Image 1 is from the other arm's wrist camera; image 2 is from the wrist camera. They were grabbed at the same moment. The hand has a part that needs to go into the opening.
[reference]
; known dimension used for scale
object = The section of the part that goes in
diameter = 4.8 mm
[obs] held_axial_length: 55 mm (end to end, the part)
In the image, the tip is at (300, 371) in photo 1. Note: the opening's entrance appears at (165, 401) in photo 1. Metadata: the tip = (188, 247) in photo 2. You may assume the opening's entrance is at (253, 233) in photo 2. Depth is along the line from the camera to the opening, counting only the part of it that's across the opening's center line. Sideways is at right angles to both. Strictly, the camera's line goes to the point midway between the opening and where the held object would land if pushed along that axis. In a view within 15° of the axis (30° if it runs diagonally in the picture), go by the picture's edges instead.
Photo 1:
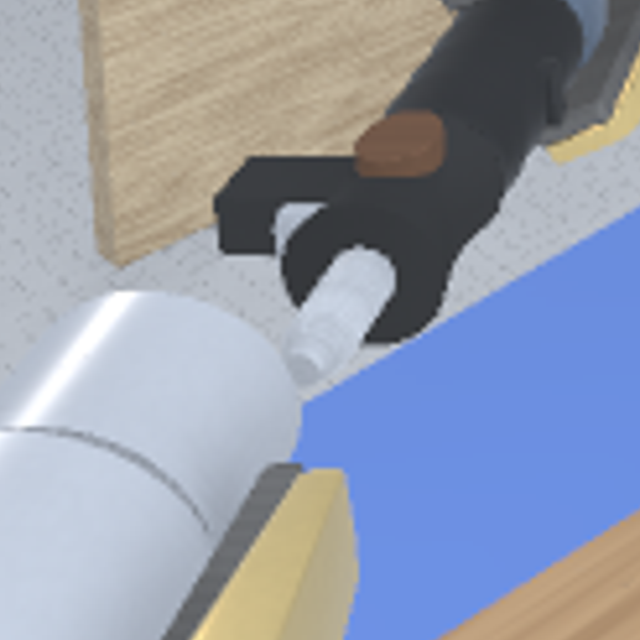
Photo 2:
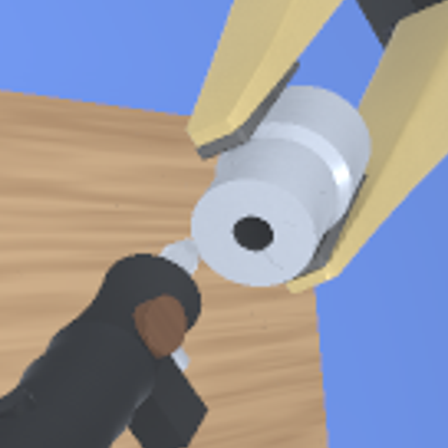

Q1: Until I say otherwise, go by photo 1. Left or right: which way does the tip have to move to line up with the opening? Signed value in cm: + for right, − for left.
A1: -0.6
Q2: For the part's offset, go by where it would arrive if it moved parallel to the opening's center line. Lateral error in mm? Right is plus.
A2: 6 mm
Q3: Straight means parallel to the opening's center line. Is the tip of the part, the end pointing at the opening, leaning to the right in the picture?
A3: No
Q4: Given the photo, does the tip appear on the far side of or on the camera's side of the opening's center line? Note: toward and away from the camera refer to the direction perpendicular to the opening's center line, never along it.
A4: Far side
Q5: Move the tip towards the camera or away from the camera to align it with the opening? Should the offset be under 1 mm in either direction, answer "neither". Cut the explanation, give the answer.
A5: neither
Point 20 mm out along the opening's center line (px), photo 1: (318, 182)
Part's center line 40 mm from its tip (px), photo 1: (524, 35)
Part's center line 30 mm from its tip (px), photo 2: (42, 445)
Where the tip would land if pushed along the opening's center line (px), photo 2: (209, 216)
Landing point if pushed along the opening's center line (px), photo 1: (250, 452)
